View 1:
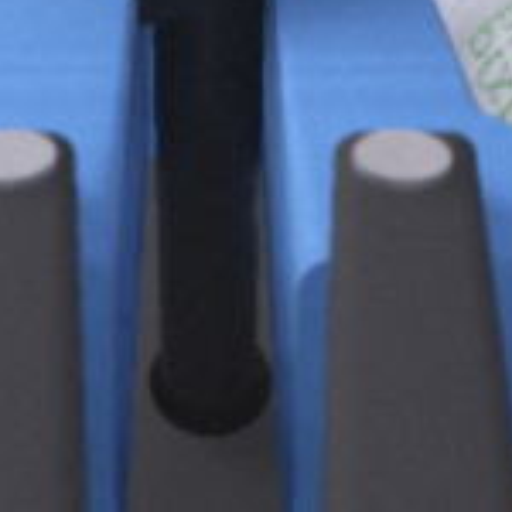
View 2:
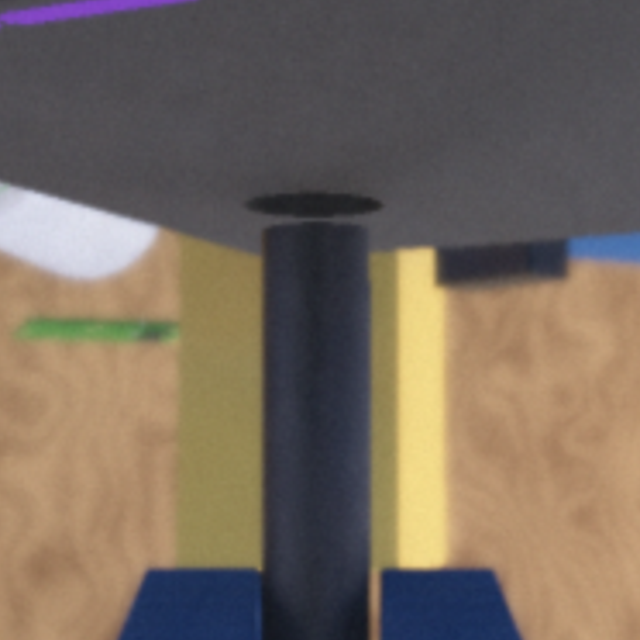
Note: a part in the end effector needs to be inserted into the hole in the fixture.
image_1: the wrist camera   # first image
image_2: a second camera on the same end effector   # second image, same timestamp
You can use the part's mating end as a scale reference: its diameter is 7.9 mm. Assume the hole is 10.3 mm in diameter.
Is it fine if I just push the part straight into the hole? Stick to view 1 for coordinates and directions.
Yes. It's lined up and straight, so slide it straight in.
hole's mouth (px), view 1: [210, 379]
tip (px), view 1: [207, 364]
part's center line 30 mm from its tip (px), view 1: [208, 110]
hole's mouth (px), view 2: [313, 205]
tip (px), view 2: [316, 231]
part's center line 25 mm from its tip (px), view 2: [316, 579]
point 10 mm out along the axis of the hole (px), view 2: [313, 342]
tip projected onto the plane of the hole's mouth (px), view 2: [316, 205]
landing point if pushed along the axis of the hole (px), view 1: [207, 377]
